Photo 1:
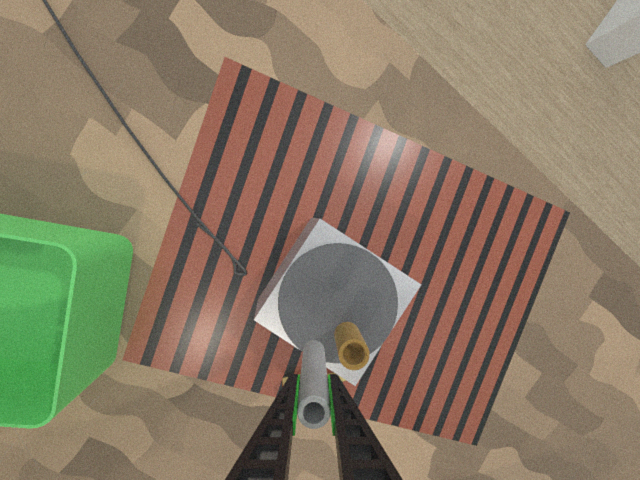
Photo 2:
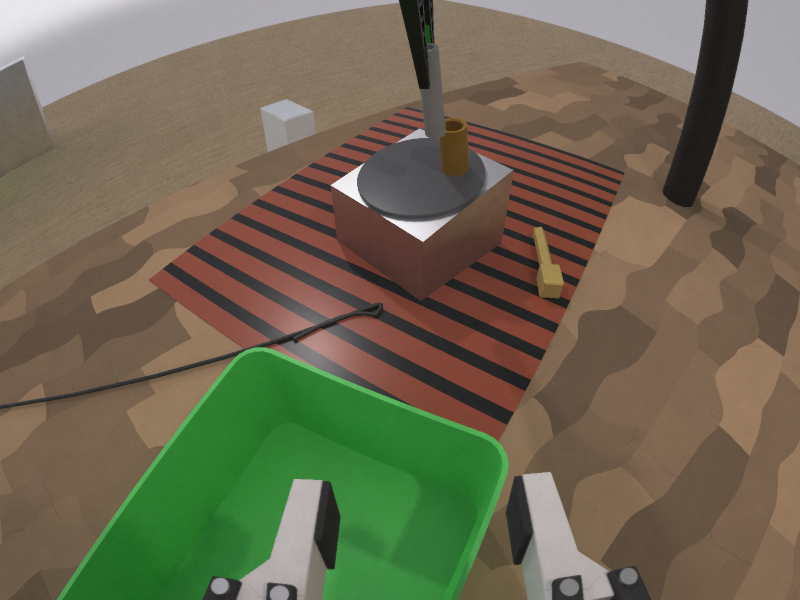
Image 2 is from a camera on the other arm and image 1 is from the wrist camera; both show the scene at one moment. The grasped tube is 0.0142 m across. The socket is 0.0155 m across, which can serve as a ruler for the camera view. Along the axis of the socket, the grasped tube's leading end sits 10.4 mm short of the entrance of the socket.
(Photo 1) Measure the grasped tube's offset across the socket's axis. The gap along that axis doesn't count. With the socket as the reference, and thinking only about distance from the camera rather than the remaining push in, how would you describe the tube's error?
Closer to the camera than the target
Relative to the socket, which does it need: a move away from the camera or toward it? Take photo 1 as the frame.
away
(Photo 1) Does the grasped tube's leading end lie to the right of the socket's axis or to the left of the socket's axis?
Left
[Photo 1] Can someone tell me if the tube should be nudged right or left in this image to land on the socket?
It should be nudged right.
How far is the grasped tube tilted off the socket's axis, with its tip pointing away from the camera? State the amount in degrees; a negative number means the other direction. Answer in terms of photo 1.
0
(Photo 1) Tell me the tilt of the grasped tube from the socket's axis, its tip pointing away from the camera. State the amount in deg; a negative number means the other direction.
0
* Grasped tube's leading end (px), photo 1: (313, 350)
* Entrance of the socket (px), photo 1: (354, 354)
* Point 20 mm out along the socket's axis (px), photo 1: (359, 368)
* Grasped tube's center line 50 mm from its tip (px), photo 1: (313, 394)
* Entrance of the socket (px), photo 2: (452, 125)
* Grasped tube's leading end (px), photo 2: (435, 132)
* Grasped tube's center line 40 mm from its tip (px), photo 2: (430, 80)
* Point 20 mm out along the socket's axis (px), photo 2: (450, 101)
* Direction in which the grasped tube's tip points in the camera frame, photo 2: [0.13, 0.60, 0.79]
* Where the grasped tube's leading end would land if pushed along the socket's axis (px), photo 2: (436, 145)
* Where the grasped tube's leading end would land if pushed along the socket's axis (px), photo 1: (313, 344)
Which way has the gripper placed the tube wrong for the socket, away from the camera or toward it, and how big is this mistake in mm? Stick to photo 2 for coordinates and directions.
Toward the camera, 26.3 mm.
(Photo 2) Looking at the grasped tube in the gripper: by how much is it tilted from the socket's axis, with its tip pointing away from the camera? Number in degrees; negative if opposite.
0
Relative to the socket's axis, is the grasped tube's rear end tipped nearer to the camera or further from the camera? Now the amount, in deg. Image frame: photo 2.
0 deg
